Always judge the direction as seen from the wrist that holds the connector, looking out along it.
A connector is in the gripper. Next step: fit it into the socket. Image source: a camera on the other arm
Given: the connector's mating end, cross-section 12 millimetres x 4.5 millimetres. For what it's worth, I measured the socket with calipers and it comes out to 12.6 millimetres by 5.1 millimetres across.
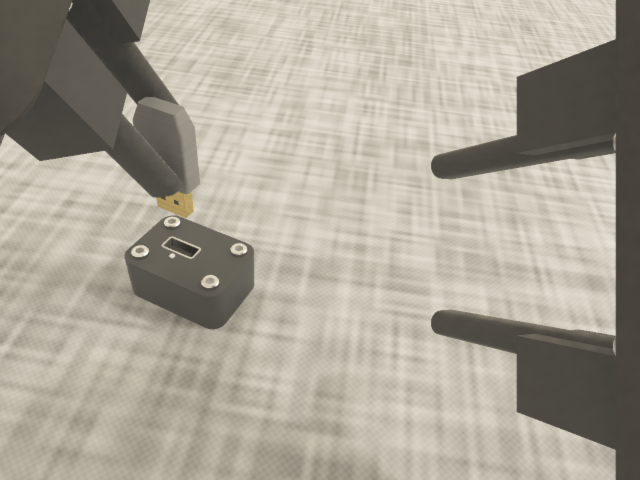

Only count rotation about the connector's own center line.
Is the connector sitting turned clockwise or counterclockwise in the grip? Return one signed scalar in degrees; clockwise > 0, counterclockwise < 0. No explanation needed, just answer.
25.6

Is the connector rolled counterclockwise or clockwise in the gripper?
Clockwise

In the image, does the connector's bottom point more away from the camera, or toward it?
Away
